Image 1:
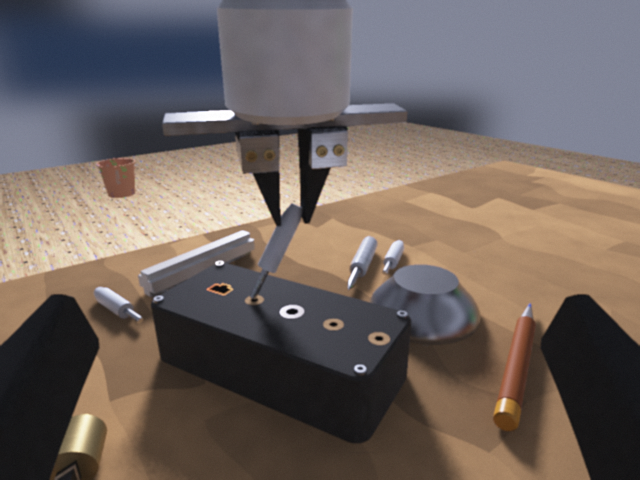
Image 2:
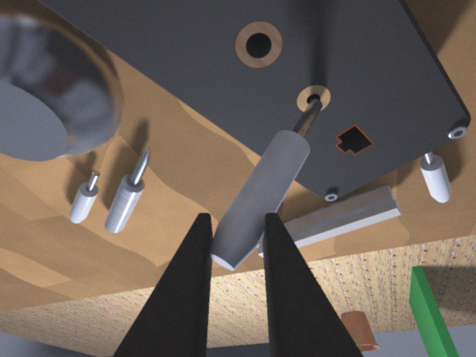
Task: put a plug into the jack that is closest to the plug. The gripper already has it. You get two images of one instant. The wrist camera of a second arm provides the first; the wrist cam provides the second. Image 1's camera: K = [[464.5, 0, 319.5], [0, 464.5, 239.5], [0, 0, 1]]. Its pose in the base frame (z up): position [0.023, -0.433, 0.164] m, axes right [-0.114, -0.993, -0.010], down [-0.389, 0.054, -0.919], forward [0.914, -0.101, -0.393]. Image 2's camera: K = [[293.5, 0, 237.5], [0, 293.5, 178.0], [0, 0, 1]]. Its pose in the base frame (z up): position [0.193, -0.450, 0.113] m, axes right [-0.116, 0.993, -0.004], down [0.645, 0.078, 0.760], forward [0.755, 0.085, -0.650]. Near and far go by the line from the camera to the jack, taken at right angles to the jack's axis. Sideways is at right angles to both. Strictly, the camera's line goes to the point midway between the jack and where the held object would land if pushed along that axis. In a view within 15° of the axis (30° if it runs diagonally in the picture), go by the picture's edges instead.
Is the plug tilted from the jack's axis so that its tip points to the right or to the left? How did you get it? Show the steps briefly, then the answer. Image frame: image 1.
Tip at (252, 298)
50 mm back along its center line: (292, 214)
If it were straight, that would be at (245, 210)
The difference has a component of 47.9 px to the right
At about 1.96 px/mm, that's 47.9 / 1.96 = 24.4 mm
Its back end leans asin(24.4 / 50) = 29° that way, so its tip points to the left
Final answer: left

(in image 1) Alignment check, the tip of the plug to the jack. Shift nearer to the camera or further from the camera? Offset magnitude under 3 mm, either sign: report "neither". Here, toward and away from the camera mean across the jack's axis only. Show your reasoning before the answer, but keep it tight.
Image 1: tip at (252, 298), jack at (254, 300)
Image 2: tip at (317, 103), jack at (313, 99)
Let g be the gap along the axis, d the offset away from image 1's camera, and s the offset to the right in image 1
s ≈ -1.1 mm
In image 1 it looks 1.0 mm out along the axis: 0.87 g + 0.5 d = 1.0
In image 2 it looks 0.8 mm across the axis (right is positive): -0.45 d - 0.89 s = 0.8
Solving: g = 0.9 mm, d = 0.4 mm
Final answer: neither

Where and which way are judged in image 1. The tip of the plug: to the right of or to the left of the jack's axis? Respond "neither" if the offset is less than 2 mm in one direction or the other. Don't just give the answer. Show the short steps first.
Tip at (252, 298), jack at (254, 300)
Gap along the axis ≈ 0.9 mm
Pushed straight in, it lands at (252, 299)
Its miss has a component of 2.1 px to the left
Scale that way ≈ 1.88 px/mm
Offset = 2.1 / 1.88 = 1.1 mm
Final answer: neither

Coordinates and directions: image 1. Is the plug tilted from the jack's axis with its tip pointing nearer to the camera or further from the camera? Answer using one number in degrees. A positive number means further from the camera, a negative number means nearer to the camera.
-13
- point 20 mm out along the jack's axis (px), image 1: (251, 266)
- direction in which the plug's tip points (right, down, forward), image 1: [-0.44, 0.89, 0.08]
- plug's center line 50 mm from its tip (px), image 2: (233, 240)
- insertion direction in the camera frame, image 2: [0.00, -0.76, 0.65]
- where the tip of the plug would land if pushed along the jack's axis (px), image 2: (316, 101)
